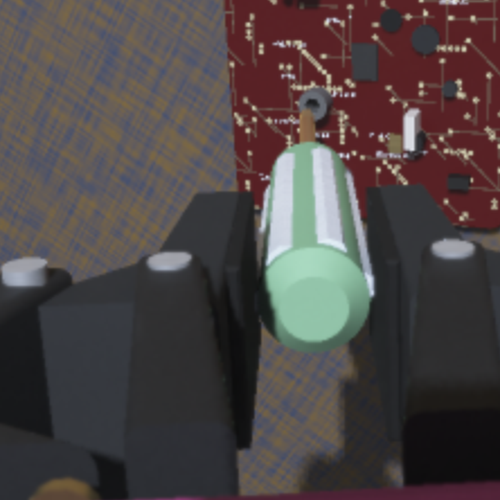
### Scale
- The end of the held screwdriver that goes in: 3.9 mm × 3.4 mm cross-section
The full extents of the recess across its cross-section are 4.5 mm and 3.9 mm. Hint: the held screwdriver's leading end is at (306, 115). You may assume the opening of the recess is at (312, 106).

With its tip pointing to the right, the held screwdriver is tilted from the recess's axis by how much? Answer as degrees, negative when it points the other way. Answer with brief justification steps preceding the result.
Tip at (306, 115)
50 mm back along its center line: (308, 159)
If it were straight, that would be at (232, 177)
The difference has a component of 72.0 px to the right
At about 4.32 px/mm, that's 72.0 / 4.32 = 16.7 mm
Its rear end leans asin(16.7 / 50) = 20° that way, so its tip points to the left
=> -20

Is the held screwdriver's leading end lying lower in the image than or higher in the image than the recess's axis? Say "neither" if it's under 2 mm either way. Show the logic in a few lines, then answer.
Tip at (306, 115), recess at (312, 106)
Gap along the axis ≈ 9.4 mm
Pushed straight in, it lands at (317, 106)
Its miss has a component of 0.5 px toward the top of the picture
Scale that way ≈ 3.5 px/mm
Offset = 0.5 / 3.5 = 0.1 mm
=> neither

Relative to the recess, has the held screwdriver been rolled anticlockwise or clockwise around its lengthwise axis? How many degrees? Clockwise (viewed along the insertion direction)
Unclear from this view: somewhere between 18° clockwise and 22° anticlockwise. I'd look again from closer, or from another side.

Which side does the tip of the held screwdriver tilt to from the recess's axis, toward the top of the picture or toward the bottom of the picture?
Down

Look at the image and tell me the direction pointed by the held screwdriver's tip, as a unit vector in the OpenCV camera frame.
[-0.06, -0.26, 0.96]

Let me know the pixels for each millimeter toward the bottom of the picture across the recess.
3.5

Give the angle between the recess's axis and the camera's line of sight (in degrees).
25°
